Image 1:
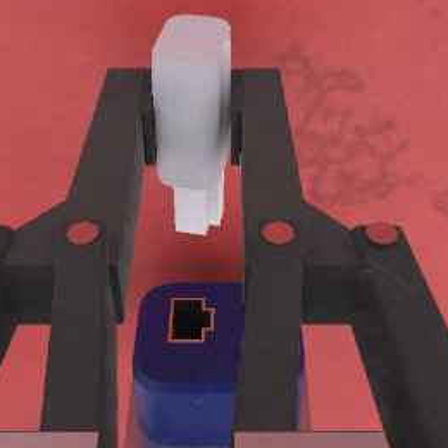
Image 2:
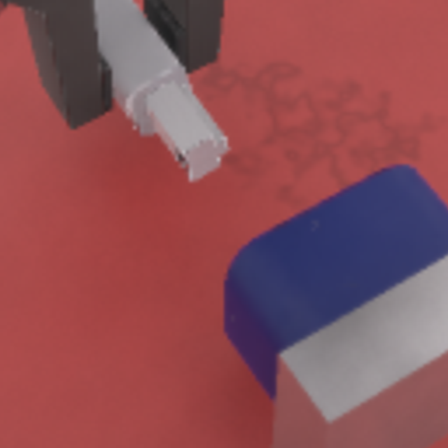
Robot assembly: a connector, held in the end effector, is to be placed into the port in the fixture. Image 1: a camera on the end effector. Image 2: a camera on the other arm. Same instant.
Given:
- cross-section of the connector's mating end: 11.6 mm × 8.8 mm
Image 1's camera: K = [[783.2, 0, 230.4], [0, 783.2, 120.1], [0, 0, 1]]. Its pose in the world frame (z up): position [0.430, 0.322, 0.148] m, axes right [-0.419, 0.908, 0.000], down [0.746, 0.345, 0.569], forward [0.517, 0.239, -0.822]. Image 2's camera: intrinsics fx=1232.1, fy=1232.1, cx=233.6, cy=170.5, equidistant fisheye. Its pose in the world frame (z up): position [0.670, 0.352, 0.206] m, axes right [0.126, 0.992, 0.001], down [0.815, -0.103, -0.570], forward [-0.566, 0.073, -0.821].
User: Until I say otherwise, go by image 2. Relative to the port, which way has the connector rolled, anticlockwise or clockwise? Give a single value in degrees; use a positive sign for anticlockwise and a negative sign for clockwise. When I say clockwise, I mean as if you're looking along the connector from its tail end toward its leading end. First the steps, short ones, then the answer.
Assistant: Across its leading end, its midline runs from (183, 172) to (222, 147)
Matched to the port, that would run from (182, 169) to (223, 149)
So it's rolled about 10° clockwise
So: -10

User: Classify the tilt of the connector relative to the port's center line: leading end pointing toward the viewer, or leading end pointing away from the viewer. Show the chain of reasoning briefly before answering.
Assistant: Leading end at (202, 159)
30 mm back along its center line: (125, 51)
If it were straight, that would be at (125, 55)
The difference has a component of 2.9 px toward the viewer
At about 2.97 px/mm, that's 2.9 / 2.97 = 1.0 mm
Its tail end leans asin(1.0 / 30) = 2° that way, so its leading end points away from the viewer
So: away

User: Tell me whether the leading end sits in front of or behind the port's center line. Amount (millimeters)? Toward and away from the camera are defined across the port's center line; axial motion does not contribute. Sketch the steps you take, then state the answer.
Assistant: Image 2: leading end at (202, 159), port at (278, 277)
Image 1: leading end at (196, 215), port at (187, 319)
Let g be the gap along the axis, d the offset away from image 2's camera, and s the offset to the right in image 2
s ≈ 1.7 mm
In image 2 it looks 26.0 mm out along the axis: 0.92 g - 0.4 d = 26.0
In image 1 it looks 21.9 mm out along the axis: 0.66 g + 0.69 d - 0.3 s = 21.9
Solving: g = 29.9 mm, d = 3.8 mm
So: behind, 3.8 mm

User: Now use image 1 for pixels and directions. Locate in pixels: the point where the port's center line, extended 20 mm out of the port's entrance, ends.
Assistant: (184, 258)

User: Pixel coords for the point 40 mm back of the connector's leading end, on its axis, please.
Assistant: (192, 60)

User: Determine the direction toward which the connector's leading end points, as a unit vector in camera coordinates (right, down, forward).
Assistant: [-0.01, 0.80, 0.60]

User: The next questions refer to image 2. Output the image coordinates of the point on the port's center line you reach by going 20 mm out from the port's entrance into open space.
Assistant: (218, 195)

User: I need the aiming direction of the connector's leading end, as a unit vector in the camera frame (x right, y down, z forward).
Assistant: [0.52, 0.72, -0.45]

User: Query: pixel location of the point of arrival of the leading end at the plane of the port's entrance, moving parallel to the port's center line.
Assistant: (292, 278)

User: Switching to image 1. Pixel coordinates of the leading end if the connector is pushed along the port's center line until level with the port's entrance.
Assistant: (199, 309)

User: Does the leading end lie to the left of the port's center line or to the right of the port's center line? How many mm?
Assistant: right, 3.1 mm

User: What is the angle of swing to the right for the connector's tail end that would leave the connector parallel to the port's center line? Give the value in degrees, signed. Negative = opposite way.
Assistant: 0
